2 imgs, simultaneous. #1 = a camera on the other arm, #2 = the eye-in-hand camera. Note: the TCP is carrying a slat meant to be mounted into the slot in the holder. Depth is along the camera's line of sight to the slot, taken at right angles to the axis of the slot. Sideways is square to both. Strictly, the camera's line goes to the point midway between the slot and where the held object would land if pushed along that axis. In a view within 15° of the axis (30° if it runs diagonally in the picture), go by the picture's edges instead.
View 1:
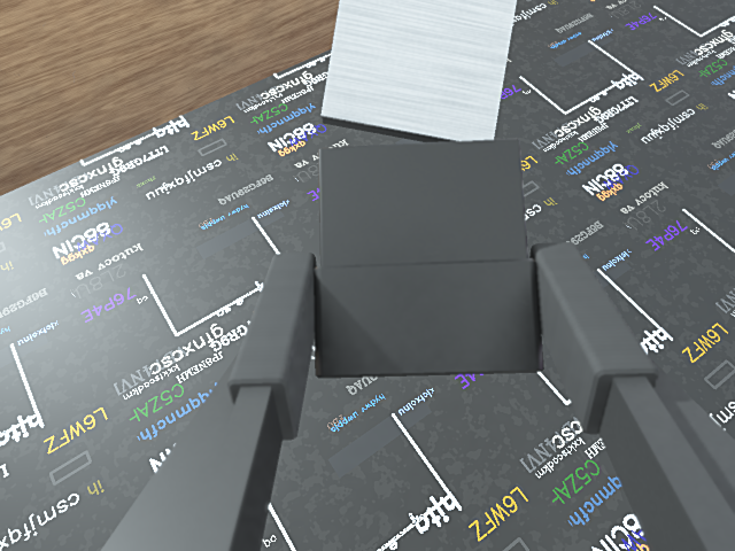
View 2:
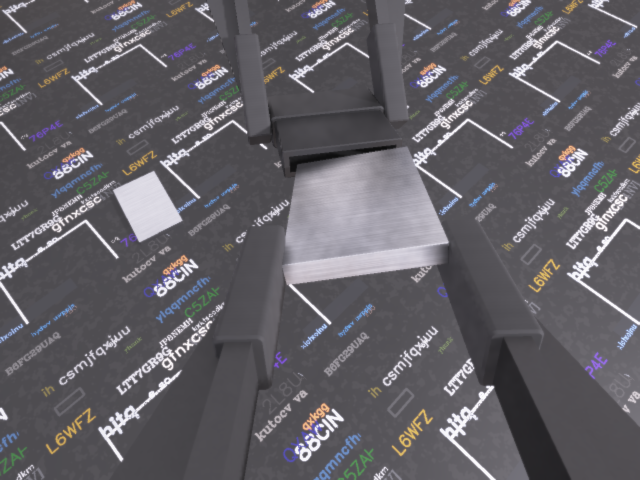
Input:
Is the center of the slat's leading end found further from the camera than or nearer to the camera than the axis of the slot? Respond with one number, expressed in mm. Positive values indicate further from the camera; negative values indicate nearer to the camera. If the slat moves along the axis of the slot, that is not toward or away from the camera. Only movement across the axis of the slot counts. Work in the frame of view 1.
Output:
0.0

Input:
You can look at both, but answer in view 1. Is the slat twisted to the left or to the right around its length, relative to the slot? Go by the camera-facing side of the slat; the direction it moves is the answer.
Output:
Right

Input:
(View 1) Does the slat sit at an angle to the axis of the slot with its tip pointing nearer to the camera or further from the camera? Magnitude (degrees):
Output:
Further, 7 degrees

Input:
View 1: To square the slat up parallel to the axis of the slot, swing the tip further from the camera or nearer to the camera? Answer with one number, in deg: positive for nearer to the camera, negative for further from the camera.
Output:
7

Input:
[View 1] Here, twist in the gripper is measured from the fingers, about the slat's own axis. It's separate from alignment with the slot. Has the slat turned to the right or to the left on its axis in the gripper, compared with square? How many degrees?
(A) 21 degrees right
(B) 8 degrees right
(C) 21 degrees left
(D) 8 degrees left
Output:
B

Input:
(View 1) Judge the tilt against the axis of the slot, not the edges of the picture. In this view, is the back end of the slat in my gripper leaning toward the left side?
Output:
No

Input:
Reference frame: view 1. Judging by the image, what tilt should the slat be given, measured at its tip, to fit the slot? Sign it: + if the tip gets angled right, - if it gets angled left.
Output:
12°

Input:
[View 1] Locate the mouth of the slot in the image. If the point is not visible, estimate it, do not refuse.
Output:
(417, 151)

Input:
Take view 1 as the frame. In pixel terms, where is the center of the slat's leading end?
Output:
(405, 135)

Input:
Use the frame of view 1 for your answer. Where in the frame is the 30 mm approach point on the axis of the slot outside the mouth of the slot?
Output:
(411, 30)

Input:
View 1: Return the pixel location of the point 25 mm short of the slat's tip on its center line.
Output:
(423, 28)

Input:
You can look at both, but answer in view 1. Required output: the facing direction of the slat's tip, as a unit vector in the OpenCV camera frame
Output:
[-0.16, 0.99, 0.01]

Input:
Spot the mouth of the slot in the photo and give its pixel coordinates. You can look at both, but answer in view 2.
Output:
(343, 158)

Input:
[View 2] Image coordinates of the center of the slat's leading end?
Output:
(352, 163)

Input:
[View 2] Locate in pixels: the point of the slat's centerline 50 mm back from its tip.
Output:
(361, 233)

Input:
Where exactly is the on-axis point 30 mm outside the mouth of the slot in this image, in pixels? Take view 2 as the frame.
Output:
(365, 203)

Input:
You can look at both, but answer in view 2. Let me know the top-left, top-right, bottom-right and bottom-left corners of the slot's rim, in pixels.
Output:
(289, 156), (396, 144), (395, 160), (290, 172)

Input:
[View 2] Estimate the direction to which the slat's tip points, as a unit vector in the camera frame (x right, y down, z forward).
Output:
[0.02, -0.52, 0.85]

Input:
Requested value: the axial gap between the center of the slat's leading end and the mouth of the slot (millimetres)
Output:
4.0 mm

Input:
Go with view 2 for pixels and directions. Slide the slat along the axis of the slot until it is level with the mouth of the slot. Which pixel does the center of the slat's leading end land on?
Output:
(350, 158)

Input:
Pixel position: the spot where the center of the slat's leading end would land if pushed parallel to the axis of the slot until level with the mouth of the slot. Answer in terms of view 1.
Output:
(406, 152)
